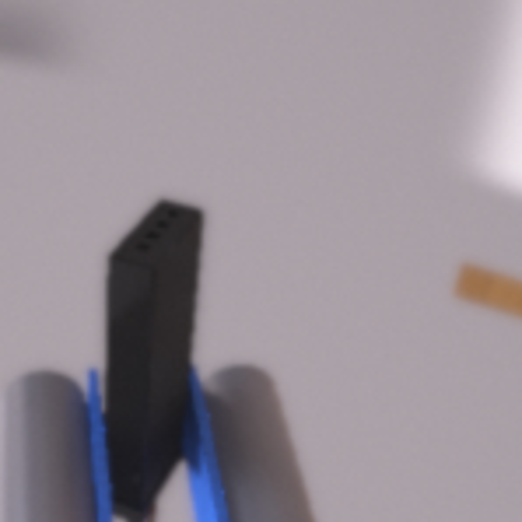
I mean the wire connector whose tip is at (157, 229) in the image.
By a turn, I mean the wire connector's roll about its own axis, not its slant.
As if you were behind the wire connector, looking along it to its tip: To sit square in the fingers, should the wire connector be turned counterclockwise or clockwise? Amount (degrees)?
clockwise, 30.1°
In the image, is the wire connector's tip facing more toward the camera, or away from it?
toward
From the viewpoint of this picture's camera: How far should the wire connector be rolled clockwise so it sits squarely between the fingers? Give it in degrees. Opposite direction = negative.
-30.1
